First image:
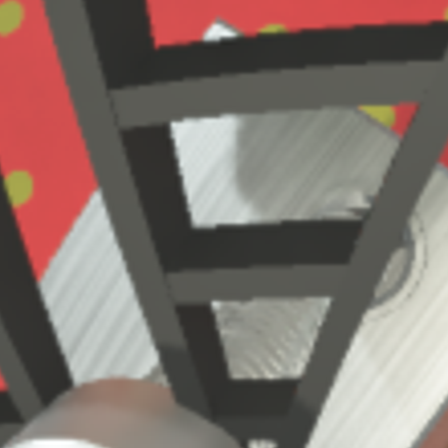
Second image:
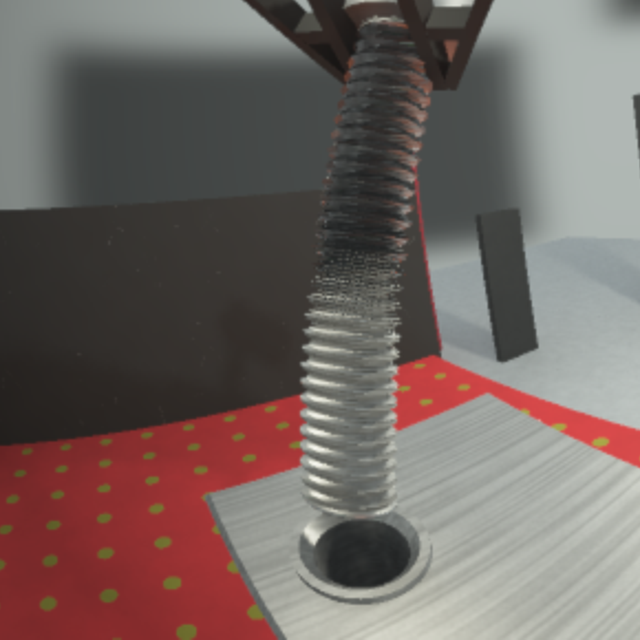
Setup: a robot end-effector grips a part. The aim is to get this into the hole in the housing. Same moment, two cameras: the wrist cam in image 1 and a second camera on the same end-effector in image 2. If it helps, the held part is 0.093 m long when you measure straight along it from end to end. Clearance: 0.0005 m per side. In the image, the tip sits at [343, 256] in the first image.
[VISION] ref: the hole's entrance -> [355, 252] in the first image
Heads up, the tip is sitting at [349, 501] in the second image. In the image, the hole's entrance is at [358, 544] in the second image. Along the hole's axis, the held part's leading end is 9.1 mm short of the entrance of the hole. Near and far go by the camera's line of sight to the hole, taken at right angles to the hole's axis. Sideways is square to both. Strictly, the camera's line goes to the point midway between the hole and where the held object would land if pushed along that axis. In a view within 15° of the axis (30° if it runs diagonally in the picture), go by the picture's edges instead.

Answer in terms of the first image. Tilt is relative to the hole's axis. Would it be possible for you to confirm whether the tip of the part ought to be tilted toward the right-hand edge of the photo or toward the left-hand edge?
It ought to be tilted toward the left-hand edge.

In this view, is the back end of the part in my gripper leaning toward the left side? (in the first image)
Yes

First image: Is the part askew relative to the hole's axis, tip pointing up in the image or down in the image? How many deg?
23 degrees up

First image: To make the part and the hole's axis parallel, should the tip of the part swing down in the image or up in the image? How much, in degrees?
23 degrees down

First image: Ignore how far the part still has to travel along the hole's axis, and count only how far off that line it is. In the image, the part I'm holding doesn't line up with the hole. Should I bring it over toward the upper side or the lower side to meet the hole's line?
upper

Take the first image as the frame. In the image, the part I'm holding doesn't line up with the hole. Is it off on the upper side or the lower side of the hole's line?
lower

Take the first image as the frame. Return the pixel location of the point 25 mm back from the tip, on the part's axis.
[300, 305]

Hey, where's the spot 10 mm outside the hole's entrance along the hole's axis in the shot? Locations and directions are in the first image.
[342, 245]

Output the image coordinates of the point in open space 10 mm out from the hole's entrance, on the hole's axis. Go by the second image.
[343, 503]

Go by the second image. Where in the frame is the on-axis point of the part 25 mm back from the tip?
[350, 355]

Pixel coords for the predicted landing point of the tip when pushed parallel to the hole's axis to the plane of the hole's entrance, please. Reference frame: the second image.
[362, 537]

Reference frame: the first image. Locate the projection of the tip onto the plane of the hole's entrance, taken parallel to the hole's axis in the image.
[355, 262]

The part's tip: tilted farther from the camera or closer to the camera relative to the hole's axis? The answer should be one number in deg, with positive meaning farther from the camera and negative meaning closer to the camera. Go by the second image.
-18

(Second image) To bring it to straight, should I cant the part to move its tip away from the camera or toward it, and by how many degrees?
Tip away from the camera, 18°
